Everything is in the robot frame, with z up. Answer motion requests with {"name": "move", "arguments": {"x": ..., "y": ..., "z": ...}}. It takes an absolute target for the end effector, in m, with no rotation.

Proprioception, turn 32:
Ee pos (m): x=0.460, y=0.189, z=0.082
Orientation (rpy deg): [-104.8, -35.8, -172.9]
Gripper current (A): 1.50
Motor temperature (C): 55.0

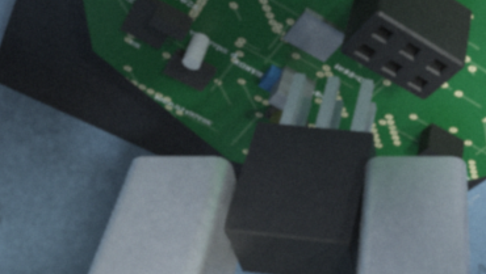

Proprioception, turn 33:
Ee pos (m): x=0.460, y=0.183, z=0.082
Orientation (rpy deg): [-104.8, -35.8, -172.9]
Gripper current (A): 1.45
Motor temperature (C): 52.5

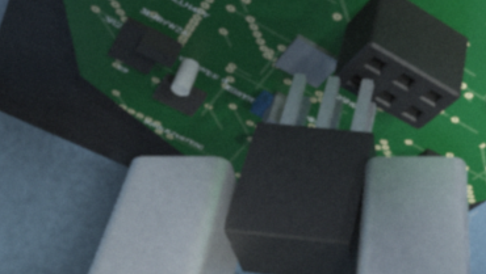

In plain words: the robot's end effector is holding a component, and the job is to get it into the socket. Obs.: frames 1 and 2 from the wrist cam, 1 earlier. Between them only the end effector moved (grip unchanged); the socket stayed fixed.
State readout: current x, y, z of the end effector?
x=0.460, y=0.183, z=0.082

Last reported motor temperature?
52.5 C

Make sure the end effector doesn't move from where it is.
{"name": "move", "arguments": {"x": 0.460, "y": 0.183, "z": 0.082}}

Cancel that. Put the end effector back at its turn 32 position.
{"name": "move", "arguments": {"x": 0.460, "y": 0.189, "z": 0.082}}
